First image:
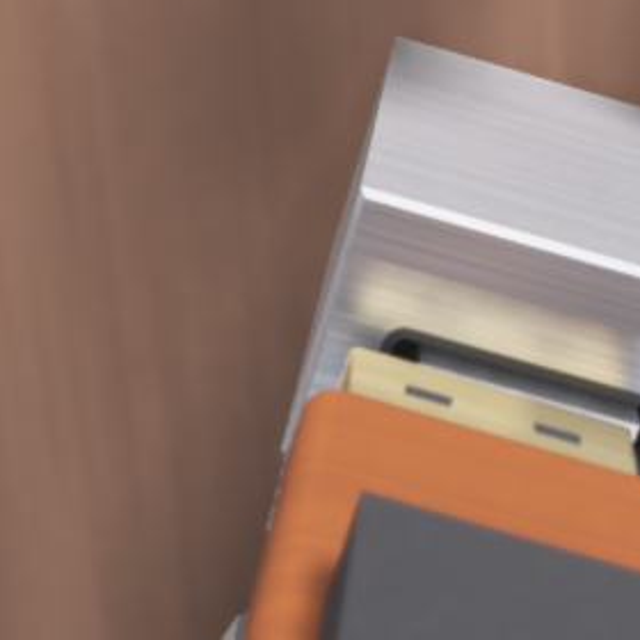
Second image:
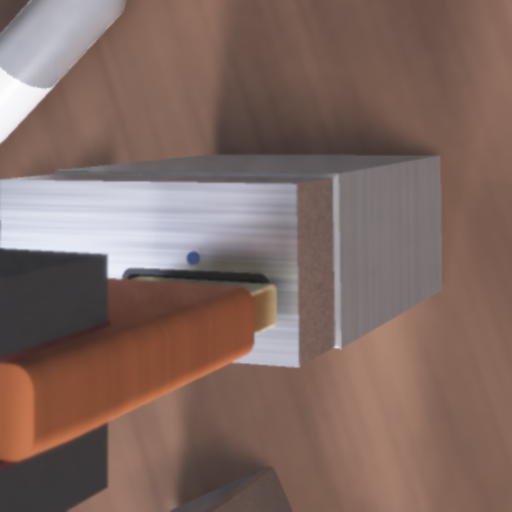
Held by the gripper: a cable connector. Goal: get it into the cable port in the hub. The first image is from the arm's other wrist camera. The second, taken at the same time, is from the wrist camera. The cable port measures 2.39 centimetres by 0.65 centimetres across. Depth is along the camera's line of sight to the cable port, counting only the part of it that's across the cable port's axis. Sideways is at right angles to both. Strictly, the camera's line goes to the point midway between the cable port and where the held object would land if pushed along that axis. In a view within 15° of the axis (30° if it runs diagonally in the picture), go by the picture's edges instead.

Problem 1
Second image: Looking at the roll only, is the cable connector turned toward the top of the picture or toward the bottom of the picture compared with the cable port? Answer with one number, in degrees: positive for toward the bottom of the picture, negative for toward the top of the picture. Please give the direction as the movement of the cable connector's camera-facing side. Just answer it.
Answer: 1

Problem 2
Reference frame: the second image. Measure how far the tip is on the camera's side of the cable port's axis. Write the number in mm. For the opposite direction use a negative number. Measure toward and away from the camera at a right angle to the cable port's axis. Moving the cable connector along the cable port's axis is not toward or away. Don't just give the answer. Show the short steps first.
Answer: The second image: tip at (206, 300), cable port at (194, 298)
The first image: tip at (481, 416), cable port at (527, 409)
Let g be the gap along the axis, d the offset away from the second image's camera, and s the offset downward in the second image
s ≈ 0.8 mm
In the second image it looks -1.4 mm out along the axis: 0.62 g + 0.78 d = -1.4
In the first image it looks -3.6 mm across the axis (right is positive): 1.0 d - 0.01 s = -3.6
Solving: g = 2.3 mm, d = -3.6 mm
Final answer: 3.6

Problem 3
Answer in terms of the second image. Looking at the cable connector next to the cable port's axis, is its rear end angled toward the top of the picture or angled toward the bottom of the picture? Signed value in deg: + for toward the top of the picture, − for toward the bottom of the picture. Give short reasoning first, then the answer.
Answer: Tip at (206, 300)
30 mm back along its center line: (37, 359)
If it were straight, that would be at (37, 361)
The difference has a component of 1.1 px toward the top of the picture
At about 8.96 px/mm, that's 1.1 / 8.96 = 0.1 mm
Its rear end leans asin(0.1 / 30) = 0° that way
Final answer: 0
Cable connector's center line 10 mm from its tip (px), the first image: (479, 494)
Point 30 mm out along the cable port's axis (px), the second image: (27, 356)
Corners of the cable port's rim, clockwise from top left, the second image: (127, 273), (264, 280), (265, 324), (127, 315)
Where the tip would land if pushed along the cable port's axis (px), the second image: (215, 297)
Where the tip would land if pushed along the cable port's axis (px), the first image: (482, 401)
